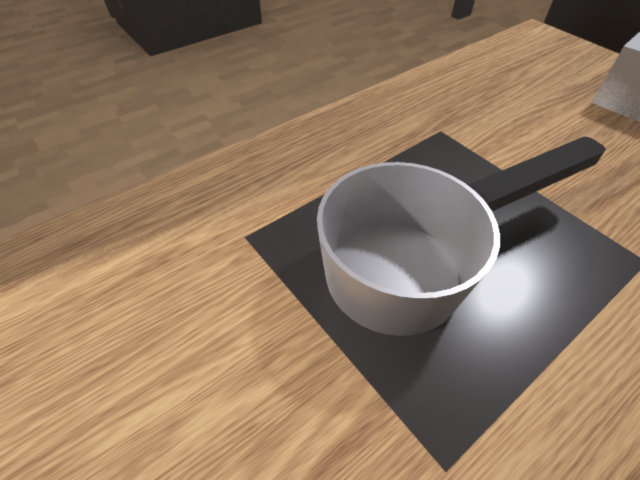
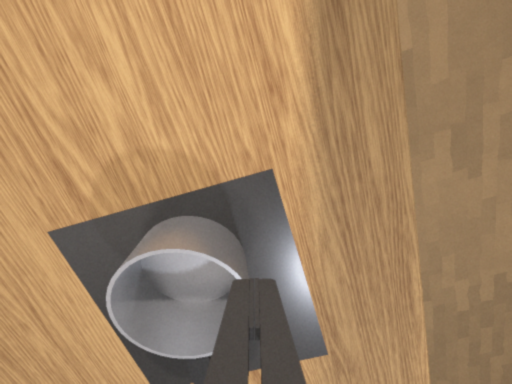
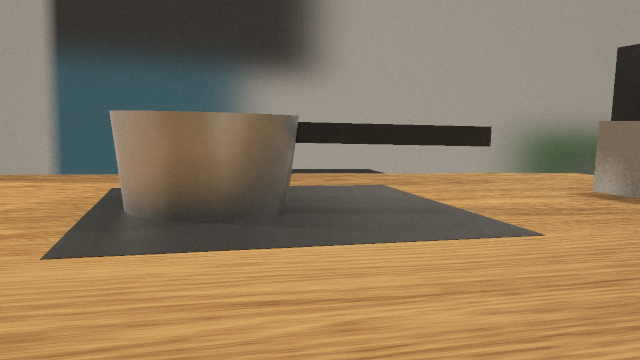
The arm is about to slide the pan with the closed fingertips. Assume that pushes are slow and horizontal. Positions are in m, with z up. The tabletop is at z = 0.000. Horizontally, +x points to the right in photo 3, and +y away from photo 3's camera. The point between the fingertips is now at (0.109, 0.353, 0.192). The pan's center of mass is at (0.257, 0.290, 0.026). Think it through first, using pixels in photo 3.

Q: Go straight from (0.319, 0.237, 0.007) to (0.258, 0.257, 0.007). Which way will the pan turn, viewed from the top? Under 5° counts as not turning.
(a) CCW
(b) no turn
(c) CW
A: Center of mass: (223, 169)
Path: (310, 211) to (213, 203)
Looking along the push, its line passes 0.031 m left of the center of mass.
Pushing on the left turns it clockwise.
Answer: c
